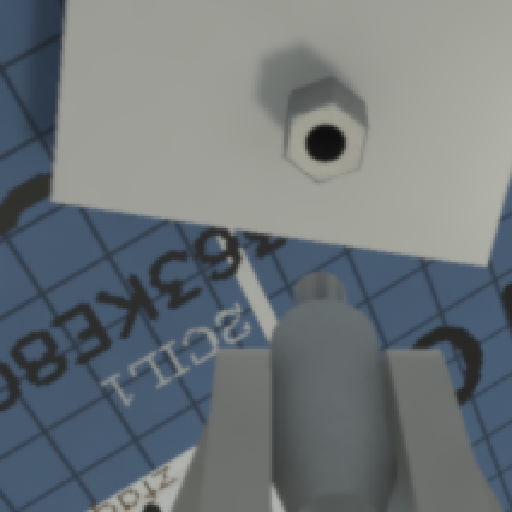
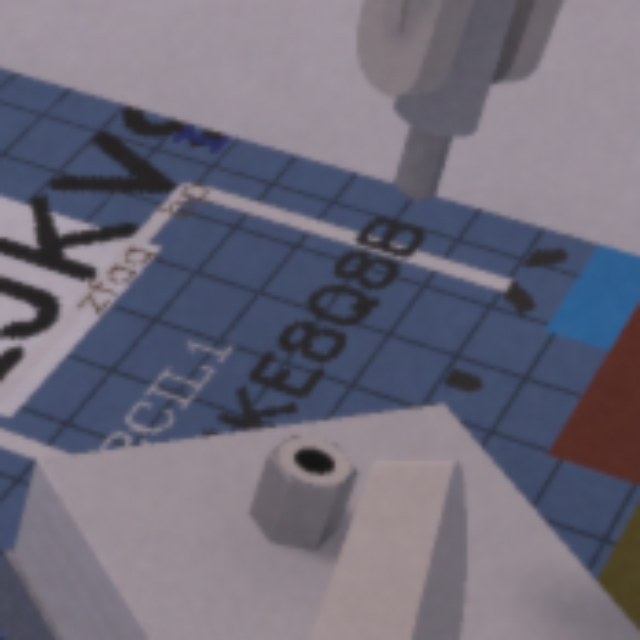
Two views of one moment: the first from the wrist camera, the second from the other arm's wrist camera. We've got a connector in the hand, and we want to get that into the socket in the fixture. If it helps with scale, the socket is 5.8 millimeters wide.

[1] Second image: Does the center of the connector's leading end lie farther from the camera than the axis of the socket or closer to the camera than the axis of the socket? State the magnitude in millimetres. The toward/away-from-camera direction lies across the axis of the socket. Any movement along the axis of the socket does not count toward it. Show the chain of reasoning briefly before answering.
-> The second image: tip at (413, 192), socket at (314, 461)
The first image: tip at (319, 290), socket at (325, 143)
Let g be the gap along the axis, d the offset away from the second image's camera, and s the offset to the right in the second image
s ≈ 0.8 mm
In the second image it looks 35.9 mm out along the axis: 0.81 g + 0.59 d = 35.9
In the first image it looks -1.3 mm across the axis (right is positive): -0.8 d - 0.6 s = -1.3
Solving: g = 43.6 mm, d = 1.0 mm
Answer: farther, 1.0 mm
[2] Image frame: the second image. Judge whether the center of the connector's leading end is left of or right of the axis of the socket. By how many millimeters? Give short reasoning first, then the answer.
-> Tip at (413, 192), socket at (314, 461)
Gap along the axis ≈ 43.8 mm
Pushed straight in, it lands at (321, 458)
Its miss has a component of 6.0 px right
Scale that way ≈ 7.34 px/mm
Offset = 6.0 / 7.34 = 0.8 mm
Answer: right, 0.8 mm
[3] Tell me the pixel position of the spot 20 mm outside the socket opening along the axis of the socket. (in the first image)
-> (327, 200)
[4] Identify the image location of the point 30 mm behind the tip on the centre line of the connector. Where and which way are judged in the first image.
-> (333, 468)
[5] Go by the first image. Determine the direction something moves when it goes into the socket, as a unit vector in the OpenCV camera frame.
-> [0.07, -0.44, 0.89]
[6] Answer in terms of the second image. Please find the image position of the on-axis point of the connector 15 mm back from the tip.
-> (444, 87)
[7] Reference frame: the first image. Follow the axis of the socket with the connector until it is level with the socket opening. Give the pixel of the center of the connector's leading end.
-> (315, 143)
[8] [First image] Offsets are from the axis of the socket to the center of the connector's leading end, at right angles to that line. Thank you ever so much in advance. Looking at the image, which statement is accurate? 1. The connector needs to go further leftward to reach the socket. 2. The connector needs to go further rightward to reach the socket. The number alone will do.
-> 2
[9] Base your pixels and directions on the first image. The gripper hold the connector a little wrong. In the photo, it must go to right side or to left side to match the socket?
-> Right side
